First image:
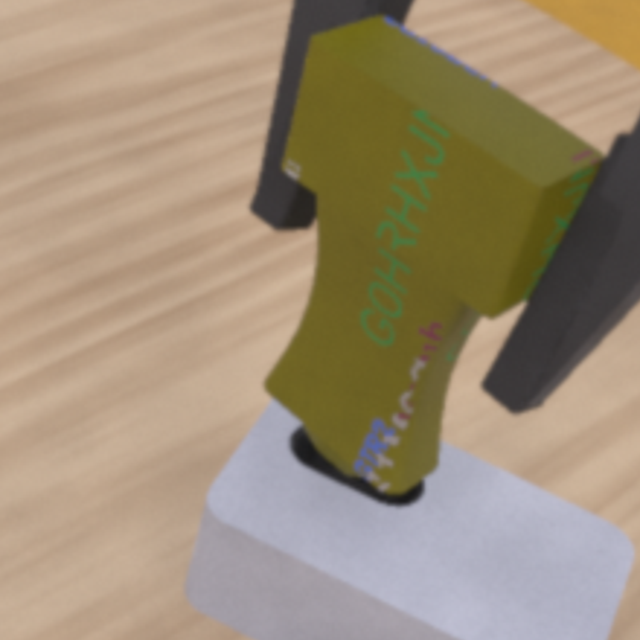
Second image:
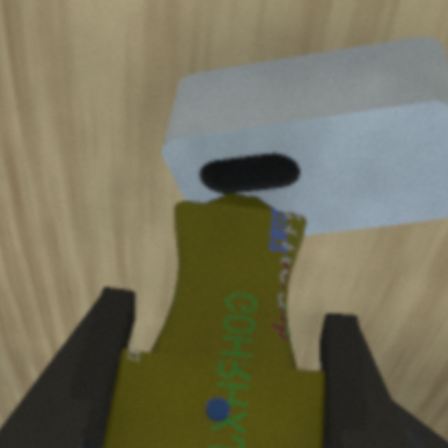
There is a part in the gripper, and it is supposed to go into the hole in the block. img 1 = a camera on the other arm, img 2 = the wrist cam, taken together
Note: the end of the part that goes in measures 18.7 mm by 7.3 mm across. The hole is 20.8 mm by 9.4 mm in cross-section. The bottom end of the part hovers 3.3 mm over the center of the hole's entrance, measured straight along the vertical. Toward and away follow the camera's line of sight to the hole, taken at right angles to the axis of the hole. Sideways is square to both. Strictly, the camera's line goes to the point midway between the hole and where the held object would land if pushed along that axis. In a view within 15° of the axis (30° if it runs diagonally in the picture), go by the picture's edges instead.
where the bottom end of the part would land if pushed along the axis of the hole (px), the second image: (243, 188)

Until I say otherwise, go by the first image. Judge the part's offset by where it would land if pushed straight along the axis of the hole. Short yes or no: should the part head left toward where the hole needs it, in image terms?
No

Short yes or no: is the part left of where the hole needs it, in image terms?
Yes
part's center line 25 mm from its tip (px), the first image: (380, 334)

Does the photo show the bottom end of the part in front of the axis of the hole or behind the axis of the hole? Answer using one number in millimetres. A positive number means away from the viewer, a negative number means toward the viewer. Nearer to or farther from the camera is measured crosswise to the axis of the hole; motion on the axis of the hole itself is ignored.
-4

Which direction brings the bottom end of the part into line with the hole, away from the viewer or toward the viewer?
away
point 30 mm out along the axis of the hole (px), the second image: (234, 288)
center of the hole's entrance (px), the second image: (249, 174)
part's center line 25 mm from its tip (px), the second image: (231, 293)
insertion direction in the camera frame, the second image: [0.08, -0.66, 0.74]
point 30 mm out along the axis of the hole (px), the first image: (407, 315)
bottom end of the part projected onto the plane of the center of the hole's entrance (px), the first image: (333, 472)
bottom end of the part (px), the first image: (338, 457)

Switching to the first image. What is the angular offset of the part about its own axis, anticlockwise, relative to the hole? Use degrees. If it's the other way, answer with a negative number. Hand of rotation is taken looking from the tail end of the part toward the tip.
-21

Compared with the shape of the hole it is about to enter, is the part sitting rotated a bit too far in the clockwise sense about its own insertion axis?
Yes

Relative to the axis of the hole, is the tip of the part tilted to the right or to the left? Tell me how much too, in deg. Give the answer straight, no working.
left, 1 deg
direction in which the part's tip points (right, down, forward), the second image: [0.07, -0.66, 0.75]
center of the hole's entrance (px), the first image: (357, 463)
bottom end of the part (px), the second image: (242, 199)
